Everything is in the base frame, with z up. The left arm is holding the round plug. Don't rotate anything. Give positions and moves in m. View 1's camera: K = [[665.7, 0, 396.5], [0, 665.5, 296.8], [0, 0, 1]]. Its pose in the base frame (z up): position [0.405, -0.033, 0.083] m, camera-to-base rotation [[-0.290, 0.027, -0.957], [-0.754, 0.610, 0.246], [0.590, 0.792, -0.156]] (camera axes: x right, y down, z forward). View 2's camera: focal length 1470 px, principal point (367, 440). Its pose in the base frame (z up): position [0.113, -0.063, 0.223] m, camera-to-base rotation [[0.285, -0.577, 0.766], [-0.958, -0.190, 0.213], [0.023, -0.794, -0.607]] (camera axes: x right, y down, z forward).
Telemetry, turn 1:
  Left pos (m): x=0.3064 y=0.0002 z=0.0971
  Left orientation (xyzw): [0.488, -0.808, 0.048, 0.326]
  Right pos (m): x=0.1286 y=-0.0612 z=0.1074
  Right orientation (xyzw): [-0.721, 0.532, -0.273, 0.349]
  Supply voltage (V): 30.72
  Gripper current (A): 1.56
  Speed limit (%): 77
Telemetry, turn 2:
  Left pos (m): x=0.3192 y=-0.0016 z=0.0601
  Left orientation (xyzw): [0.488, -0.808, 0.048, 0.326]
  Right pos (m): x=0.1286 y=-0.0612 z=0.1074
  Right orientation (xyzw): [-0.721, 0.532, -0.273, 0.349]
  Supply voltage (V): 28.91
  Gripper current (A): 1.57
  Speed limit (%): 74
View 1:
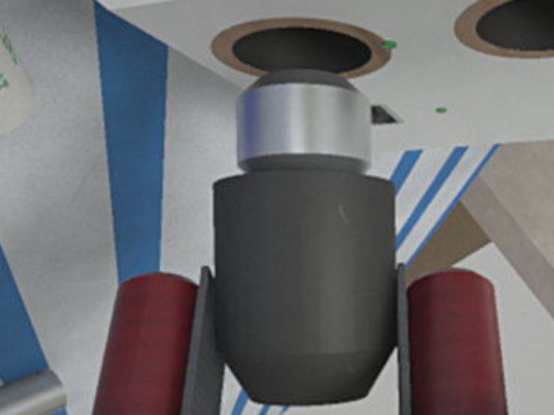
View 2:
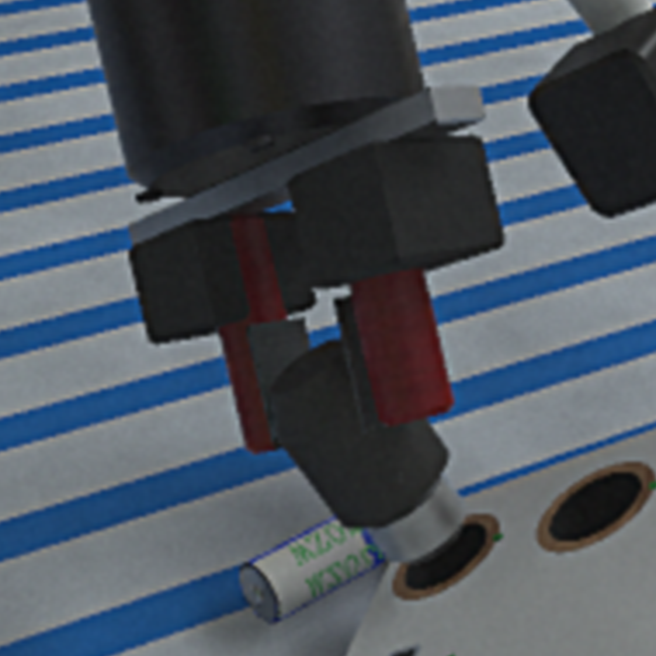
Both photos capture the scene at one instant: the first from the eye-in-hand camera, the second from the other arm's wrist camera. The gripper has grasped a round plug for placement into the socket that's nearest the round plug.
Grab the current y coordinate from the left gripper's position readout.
-0.0016
